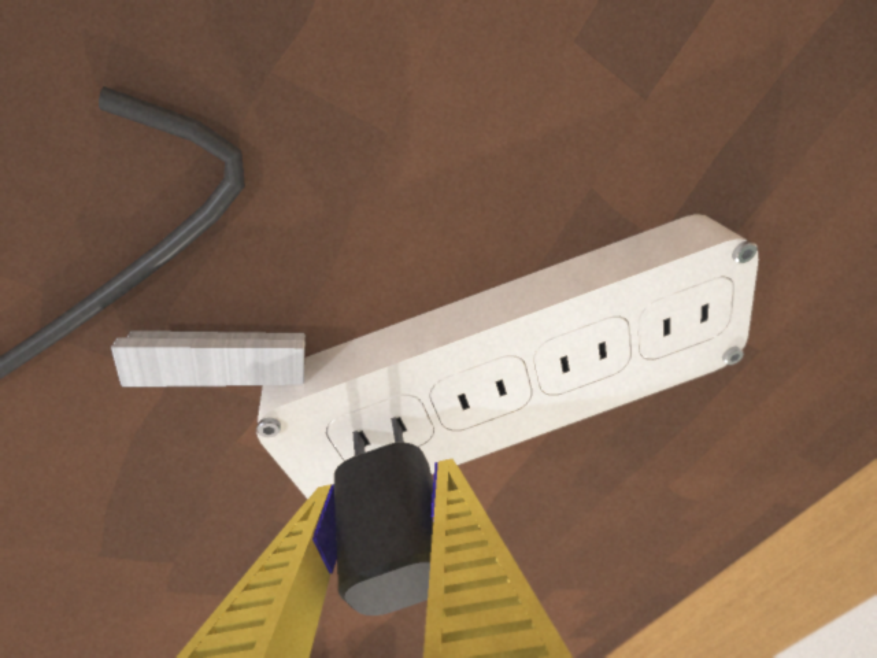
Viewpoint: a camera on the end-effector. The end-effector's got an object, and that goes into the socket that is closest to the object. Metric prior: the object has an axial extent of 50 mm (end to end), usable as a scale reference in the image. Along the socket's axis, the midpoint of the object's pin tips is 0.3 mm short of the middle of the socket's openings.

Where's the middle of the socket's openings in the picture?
(381, 432)
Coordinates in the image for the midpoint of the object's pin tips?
(377, 429)
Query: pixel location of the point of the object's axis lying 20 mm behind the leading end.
(384, 483)
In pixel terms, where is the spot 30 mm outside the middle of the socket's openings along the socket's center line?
(393, 514)
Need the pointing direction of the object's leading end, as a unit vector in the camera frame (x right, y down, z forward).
[-0.20, -0.60, 0.77]
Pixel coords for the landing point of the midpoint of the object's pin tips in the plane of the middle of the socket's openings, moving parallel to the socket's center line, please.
(377, 428)
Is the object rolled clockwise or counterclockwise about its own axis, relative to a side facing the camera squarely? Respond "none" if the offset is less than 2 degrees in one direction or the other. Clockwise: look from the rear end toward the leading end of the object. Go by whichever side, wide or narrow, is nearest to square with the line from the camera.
counterclockwise
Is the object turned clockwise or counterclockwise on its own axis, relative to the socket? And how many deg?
1 degree clockwise
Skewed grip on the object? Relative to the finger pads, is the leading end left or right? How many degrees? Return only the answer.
9 degrees left
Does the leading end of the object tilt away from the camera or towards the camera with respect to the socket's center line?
towards
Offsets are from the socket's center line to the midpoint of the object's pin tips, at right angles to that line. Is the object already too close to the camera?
Yes
